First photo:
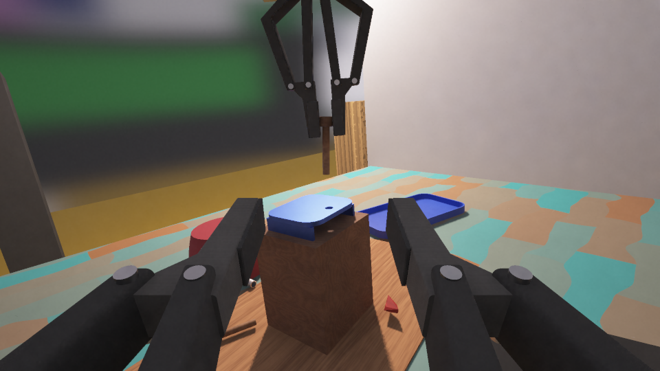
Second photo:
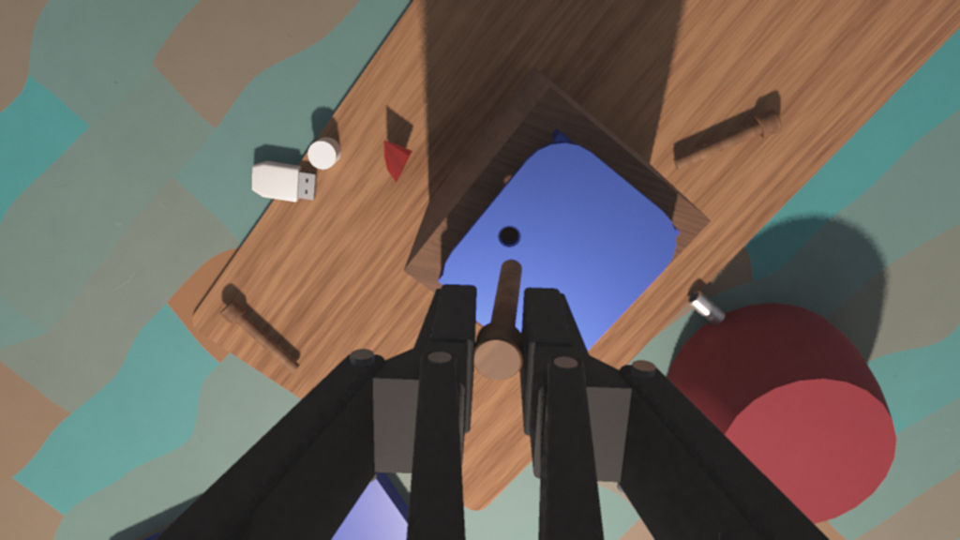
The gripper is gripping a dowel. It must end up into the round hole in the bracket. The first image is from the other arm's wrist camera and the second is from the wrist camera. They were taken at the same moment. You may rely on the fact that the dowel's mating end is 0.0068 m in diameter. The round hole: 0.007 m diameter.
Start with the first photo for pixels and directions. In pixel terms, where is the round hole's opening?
(329, 207)
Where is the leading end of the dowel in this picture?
(326, 174)
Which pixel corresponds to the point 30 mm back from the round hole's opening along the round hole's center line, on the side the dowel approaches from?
(326, 178)
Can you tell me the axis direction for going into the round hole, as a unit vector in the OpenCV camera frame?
[0.08, 0.96, 0.26]
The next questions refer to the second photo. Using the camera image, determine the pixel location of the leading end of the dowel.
(511, 269)
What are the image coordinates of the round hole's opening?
(509, 236)
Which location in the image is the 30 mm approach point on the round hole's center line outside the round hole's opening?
(511, 264)
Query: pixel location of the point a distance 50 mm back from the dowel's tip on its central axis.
(498, 352)
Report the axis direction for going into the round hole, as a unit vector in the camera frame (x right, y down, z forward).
[0.02, -0.35, 0.94]
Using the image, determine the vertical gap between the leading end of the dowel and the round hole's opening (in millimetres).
33.9 mm
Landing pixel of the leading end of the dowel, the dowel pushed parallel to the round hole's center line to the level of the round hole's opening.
(509, 236)
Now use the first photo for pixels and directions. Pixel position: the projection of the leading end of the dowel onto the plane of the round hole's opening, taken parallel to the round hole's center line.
(329, 207)
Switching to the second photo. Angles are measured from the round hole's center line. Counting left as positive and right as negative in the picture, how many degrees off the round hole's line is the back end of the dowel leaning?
5°
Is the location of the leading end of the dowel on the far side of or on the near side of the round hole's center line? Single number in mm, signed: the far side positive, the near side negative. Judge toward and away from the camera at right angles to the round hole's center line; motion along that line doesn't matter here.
0.0
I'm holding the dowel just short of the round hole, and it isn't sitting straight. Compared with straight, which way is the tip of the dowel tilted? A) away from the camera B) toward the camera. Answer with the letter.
B
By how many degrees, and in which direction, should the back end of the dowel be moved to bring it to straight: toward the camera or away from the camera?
3°, toward the camera
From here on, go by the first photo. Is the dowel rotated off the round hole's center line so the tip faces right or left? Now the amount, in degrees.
Left, 5 degrees
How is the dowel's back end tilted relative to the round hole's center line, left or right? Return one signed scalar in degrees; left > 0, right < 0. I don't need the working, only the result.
-5
